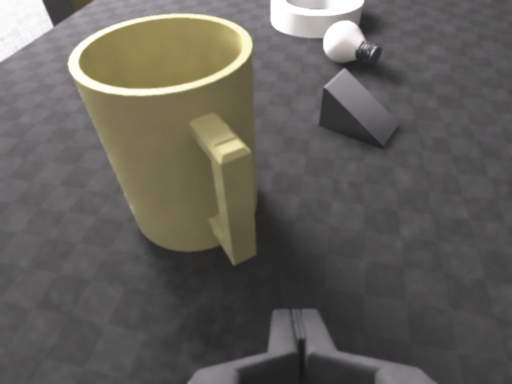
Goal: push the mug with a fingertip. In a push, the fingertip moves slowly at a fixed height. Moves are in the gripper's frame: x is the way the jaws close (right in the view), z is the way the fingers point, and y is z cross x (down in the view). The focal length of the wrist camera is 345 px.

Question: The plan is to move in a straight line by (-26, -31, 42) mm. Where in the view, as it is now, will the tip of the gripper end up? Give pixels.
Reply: (224, 208)

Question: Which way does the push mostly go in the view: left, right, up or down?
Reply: up

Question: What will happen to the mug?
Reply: It slides along with almost no turn.

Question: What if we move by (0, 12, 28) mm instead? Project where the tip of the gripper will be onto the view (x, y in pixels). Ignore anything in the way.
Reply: (288, 317)

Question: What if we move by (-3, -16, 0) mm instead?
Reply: (286, 284)
